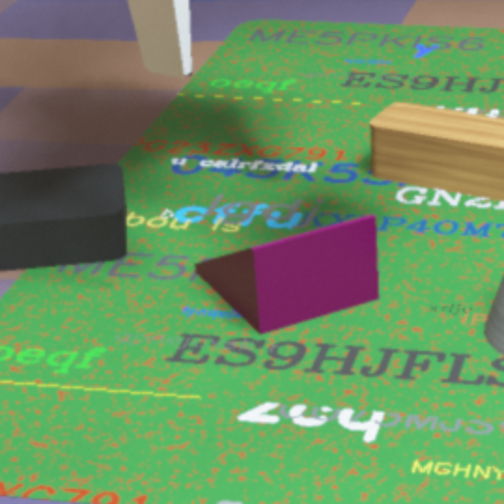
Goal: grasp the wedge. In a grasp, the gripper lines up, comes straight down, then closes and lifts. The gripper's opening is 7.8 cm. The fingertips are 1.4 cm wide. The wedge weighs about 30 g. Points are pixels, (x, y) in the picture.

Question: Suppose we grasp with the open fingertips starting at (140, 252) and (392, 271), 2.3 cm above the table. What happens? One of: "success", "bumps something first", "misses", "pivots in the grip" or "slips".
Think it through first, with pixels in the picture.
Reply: Way in: clear.
The fingers overlap it by 0.6 cm from their tips.
They meet a corner or a slope.
That's too steep for friction to hold.
Answer: slips
